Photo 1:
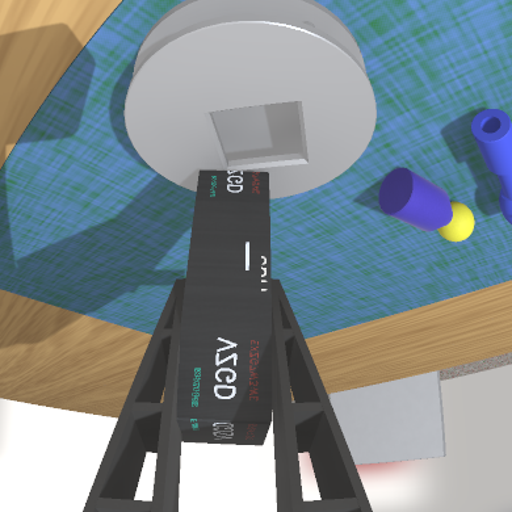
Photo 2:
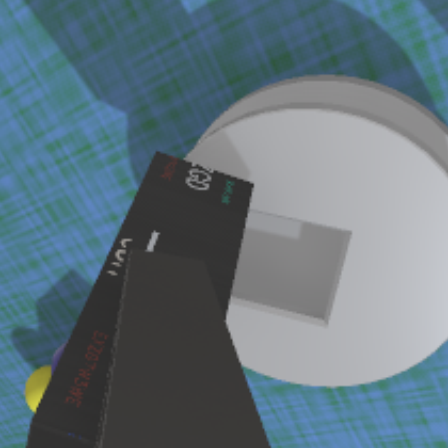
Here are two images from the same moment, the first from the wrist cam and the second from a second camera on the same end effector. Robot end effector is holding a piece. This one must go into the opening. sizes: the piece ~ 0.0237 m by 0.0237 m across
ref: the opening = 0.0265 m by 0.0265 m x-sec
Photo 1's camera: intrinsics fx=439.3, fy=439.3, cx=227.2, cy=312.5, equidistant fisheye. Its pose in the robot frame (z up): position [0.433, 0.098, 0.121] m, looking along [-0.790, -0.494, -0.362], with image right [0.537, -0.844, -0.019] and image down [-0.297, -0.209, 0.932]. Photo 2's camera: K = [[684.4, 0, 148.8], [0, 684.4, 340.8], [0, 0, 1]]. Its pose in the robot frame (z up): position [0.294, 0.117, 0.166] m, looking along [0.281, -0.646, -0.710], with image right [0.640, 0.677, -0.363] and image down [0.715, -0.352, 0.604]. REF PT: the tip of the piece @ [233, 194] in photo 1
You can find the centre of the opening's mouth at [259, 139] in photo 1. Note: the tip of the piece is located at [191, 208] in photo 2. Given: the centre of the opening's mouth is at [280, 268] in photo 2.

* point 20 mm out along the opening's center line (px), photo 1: [261, 187]
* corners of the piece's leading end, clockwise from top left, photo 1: [200, 170], [267, 172], [263, 217], [203, 214]
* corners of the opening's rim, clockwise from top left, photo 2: [235, 210], [345, 234], [323, 322], [224, 297]
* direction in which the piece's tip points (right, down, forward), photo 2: [0.21, -0.64, 0.74]
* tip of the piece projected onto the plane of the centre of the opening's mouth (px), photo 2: [196, 201]
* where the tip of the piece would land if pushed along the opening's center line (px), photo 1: [233, 186]
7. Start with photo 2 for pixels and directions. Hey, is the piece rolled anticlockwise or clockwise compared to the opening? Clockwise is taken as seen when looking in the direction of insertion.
clockwise
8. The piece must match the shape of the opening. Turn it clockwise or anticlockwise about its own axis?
anticlockwise
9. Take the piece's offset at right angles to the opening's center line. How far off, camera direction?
5 mm too close to the camera.
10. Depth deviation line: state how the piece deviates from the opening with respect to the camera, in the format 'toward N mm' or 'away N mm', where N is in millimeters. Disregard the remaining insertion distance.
toward 5 mm
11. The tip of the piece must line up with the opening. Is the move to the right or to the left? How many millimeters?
right, 26 mm
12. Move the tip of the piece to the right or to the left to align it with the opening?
right
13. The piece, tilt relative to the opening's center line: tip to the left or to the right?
left
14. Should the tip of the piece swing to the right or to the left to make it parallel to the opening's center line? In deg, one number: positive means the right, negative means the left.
9
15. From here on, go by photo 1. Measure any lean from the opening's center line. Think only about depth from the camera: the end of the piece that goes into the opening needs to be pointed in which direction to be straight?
Toward the camera
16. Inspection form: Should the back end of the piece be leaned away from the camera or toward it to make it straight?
The back end should be leaned 9° away from the camera.
